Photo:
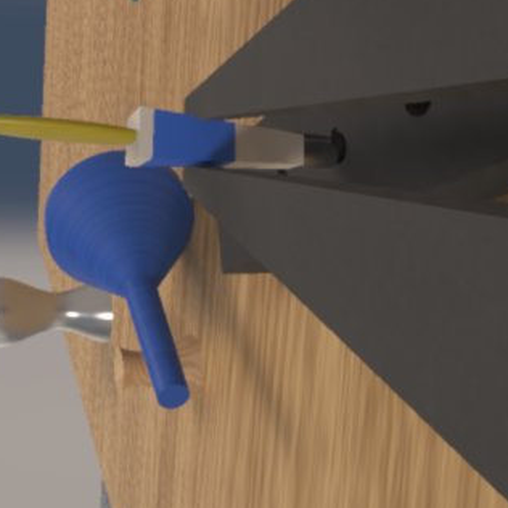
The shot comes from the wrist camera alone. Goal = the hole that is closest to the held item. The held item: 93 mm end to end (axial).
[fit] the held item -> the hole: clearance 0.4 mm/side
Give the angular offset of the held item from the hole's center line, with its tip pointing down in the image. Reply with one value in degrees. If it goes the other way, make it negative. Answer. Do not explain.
3
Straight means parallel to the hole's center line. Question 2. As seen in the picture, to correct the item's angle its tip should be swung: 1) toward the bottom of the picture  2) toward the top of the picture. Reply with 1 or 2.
2
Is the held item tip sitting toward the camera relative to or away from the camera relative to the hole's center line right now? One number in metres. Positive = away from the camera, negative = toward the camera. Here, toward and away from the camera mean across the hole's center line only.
-0.001
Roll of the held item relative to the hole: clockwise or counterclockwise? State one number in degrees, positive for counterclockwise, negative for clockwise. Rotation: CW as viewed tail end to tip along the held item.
-10
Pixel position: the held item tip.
(331, 155)
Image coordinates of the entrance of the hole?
(337, 148)
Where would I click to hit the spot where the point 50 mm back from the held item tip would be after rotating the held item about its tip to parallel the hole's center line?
(74, 147)
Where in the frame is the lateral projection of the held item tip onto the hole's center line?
(329, 147)
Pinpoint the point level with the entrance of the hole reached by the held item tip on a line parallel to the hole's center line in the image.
(339, 155)
